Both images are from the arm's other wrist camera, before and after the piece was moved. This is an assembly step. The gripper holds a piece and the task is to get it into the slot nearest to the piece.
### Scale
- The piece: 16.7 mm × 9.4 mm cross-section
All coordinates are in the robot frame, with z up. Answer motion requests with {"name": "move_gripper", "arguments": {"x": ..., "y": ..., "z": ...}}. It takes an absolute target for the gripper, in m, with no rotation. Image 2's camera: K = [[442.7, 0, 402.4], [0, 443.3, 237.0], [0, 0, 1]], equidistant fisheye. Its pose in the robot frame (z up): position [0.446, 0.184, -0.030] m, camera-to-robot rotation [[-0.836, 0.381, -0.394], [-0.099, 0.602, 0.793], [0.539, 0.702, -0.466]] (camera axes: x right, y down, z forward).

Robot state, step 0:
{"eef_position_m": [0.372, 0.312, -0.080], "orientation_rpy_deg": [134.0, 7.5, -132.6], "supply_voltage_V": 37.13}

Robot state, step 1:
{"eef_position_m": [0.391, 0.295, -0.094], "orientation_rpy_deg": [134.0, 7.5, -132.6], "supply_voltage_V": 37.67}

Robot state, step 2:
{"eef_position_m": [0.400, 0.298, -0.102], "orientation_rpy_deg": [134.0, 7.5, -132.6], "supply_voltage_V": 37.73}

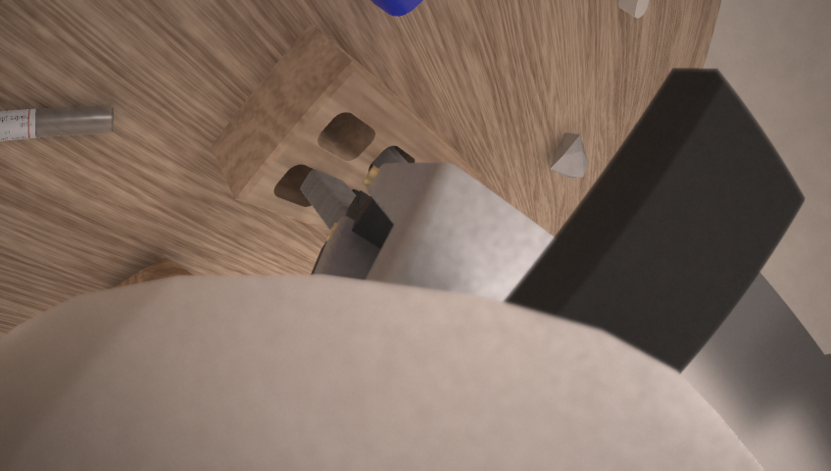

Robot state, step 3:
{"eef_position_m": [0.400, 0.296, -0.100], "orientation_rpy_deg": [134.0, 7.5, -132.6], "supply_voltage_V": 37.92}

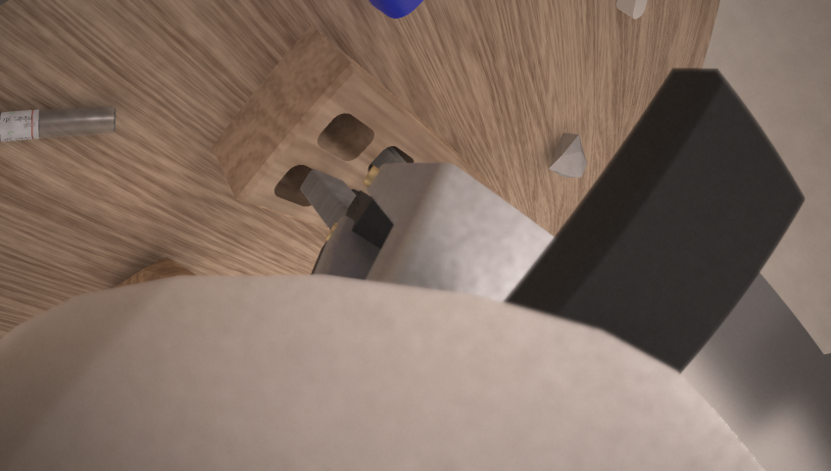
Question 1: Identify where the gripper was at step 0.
[0.372, 0.312, -0.080]
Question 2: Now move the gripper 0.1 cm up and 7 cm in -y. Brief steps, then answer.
Now at [0.400, 0.296, -0.100]
Move by [0.000, -0.070, 0.001]
x: 0.400 + 0.000 = 0.400
y: 0.296 - 0.070 = 0.226
z: -0.100 + 0.001 = -0.099
Final answer: {"name": "move_gripper", "arguments": {"x": 0.400, "y": 0.226, "z": -0.099}}
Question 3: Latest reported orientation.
[134.0, 7.5, -132.6]
